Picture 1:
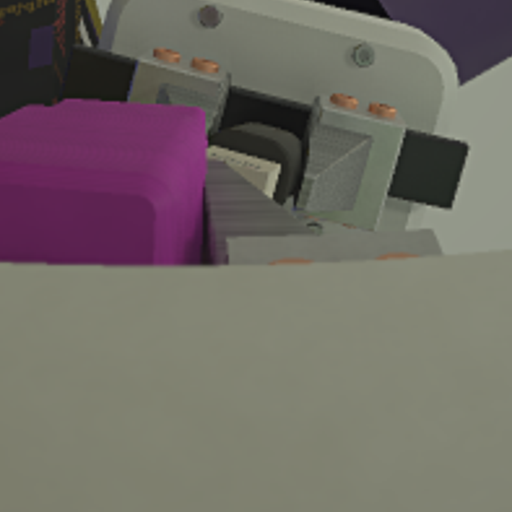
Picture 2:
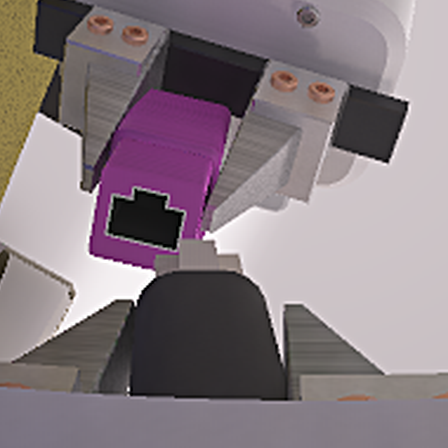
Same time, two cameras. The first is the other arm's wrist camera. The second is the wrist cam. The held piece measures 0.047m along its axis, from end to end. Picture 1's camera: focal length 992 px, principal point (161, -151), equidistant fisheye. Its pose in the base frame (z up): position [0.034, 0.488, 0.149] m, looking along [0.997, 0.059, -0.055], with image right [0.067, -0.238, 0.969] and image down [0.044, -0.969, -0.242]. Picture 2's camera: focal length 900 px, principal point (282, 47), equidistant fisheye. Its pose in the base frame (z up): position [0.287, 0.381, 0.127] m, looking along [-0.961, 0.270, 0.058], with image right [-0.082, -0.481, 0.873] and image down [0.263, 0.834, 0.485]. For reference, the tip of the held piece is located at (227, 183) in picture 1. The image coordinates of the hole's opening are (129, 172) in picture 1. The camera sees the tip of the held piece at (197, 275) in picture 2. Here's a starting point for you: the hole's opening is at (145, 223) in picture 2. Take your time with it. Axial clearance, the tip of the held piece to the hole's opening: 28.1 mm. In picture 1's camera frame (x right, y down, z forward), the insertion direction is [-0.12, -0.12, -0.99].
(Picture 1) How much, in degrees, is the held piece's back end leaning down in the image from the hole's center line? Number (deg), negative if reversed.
6
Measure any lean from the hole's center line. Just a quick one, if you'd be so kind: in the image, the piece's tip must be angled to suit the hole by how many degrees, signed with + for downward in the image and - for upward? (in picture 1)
+6°
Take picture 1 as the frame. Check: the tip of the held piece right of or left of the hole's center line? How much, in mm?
right, 10 mm
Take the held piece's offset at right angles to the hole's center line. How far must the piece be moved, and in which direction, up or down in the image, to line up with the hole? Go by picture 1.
7 mm up
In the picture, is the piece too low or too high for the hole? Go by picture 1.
It's too low in the picture.
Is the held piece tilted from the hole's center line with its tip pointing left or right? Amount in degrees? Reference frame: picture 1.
left, 6°
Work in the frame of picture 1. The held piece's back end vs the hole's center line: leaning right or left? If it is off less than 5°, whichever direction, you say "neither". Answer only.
right
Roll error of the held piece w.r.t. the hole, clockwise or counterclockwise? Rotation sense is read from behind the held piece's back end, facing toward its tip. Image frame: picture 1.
counterclockwise
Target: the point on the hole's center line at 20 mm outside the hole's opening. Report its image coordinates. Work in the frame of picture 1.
(151, 144)
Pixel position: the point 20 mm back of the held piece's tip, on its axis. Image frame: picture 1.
(246, 171)
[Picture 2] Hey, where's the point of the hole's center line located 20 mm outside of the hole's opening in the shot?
(125, 274)
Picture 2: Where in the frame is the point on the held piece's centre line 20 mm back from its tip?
(202, 336)
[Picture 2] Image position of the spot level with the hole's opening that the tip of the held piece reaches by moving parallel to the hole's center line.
(213, 201)
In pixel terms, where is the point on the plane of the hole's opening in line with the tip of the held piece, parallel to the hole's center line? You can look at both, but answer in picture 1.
(214, 231)
